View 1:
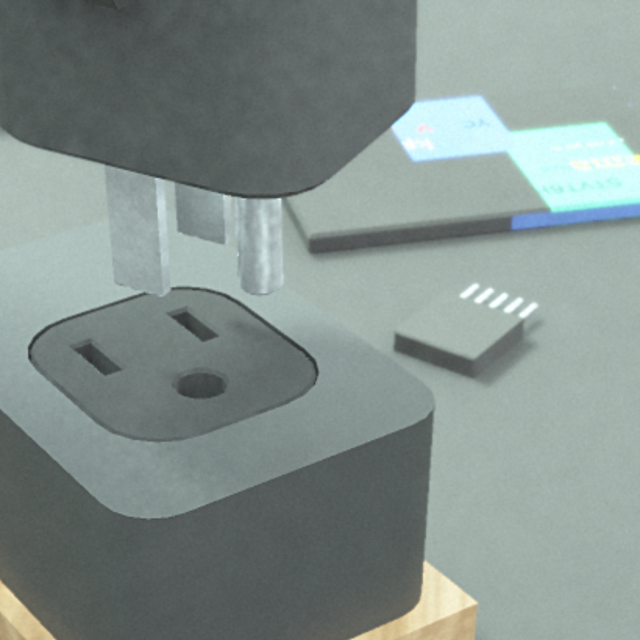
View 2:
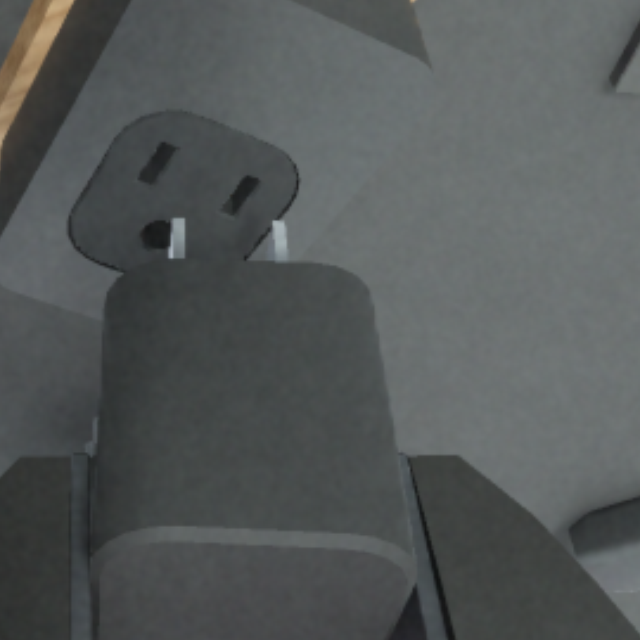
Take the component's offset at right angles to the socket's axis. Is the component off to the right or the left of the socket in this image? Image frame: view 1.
The right
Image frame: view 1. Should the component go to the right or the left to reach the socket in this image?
The left
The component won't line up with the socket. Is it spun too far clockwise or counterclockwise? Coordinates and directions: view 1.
It's spun 25° too far counterclockwise.
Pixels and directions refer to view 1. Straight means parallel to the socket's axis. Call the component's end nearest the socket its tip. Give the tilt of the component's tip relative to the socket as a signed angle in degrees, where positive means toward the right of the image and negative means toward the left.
+2°
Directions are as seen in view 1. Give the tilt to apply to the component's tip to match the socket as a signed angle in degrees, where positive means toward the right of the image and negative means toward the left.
-2°
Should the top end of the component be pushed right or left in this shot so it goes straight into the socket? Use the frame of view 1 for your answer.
Right.
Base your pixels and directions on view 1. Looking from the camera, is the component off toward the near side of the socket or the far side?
Far side
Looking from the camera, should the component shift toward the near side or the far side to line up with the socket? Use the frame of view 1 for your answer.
Near side
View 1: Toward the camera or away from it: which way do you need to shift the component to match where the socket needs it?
Toward
